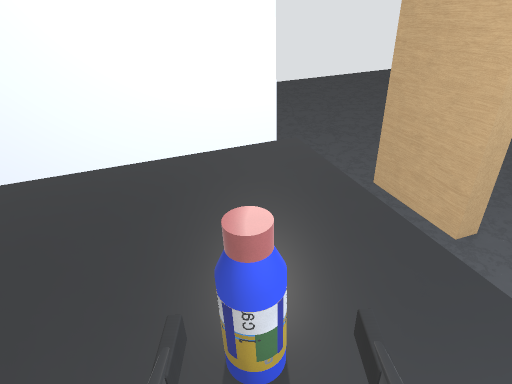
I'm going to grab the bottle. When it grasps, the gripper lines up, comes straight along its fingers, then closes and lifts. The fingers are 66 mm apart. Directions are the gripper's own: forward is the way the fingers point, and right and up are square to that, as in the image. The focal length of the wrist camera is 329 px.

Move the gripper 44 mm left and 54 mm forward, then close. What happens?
A finger hits the bottle on the way in.

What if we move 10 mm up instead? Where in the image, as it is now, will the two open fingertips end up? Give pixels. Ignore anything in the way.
(181, 309) and (358, 303)

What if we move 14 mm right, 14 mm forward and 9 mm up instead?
(222, 282) and (383, 277)

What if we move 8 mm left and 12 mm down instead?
(170, 347) and (333, 342)

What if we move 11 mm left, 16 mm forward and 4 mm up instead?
(165, 288) and (320, 283)

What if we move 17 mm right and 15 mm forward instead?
(230, 295) and (385, 290)

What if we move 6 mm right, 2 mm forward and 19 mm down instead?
(205, 352) and (362, 348)
